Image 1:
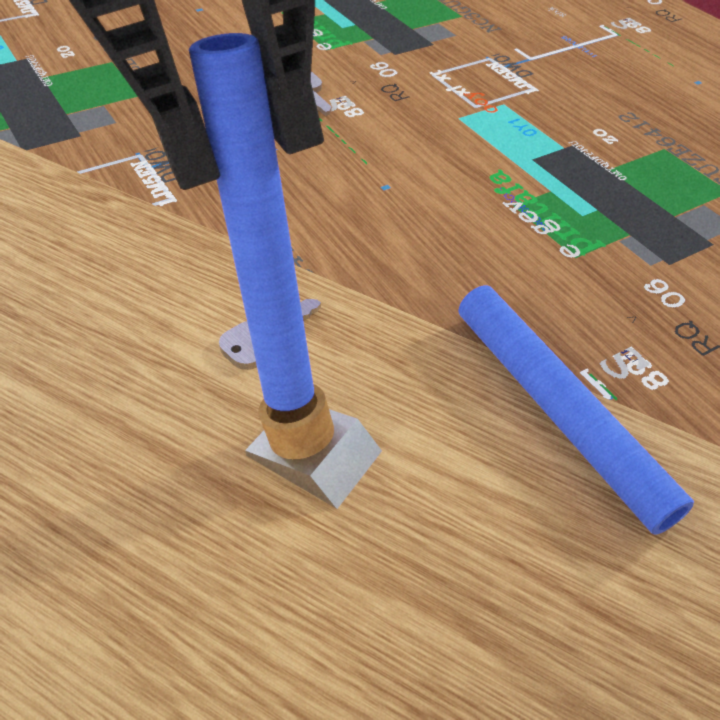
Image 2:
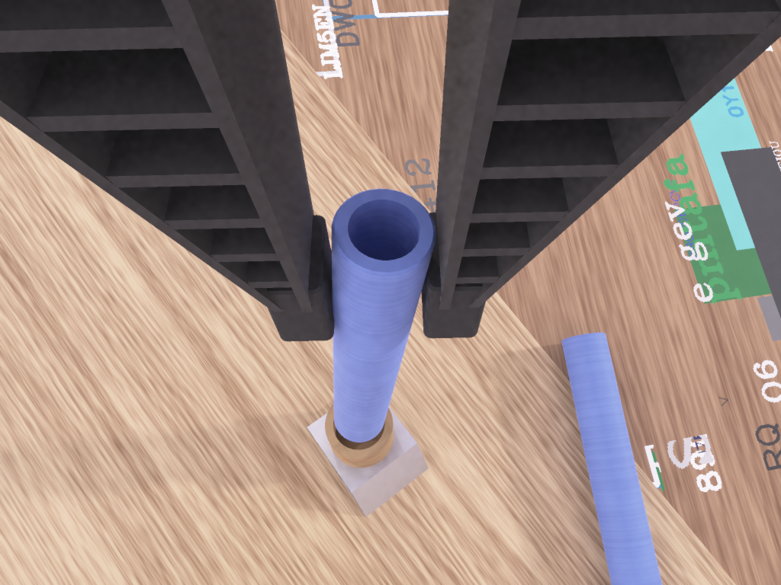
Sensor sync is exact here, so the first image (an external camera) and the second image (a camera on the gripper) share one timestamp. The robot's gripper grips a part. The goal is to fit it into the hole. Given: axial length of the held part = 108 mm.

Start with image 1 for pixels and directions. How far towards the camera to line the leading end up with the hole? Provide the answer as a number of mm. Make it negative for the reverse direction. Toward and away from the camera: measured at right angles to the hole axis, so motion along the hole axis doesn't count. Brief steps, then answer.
Image 1: leading end at (288, 393), hole at (291, 404)
Image 2: leading end at (359, 416), hole at (359, 423)
Let g be the gap along the axis, d the offset away from image 1's camera, and s the offset to the right in image 1
s ≈ 0.3 mm
In image 1 it looks 3.8 mm out along the axis: 0.76 g + 0.65 d = 3.8
In image 2 it looks 2.1 mm out along the axis: 0.29 g + 0.91 d - 0.3 s = 2.1
Solving: g = 4.0 mm, d = 1.1 mm
Answer: 1.1

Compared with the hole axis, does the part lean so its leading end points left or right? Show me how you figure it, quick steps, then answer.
Leading end at (288, 393)
50 mm back along its center line: (263, 258)
If it were straight, that would be at (245, 261)
The difference has a component of 18.3 px right
At about 3.6 px/mm, that's 18.3 / 3.6 = 5.1 mm
Its back end leans asin(5.1 / 50) = 6° that way, so its leading end points left
Answer: left

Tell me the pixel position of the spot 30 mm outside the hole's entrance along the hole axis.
(267, 331)

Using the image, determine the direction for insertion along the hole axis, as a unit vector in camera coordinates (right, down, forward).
[0.18, 0.76, 0.62]

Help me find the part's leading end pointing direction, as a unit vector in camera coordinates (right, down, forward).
[0.08, 0.78, 0.63]

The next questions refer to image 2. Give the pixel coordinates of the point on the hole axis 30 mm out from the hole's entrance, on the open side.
(352, 393)

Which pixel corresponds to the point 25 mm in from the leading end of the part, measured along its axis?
(362, 393)

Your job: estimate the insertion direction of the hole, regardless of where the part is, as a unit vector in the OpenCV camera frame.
[0.02, 0.48, 0.87]

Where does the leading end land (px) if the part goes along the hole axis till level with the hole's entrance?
(360, 420)

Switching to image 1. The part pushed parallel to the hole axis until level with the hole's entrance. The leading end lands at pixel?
(291, 402)
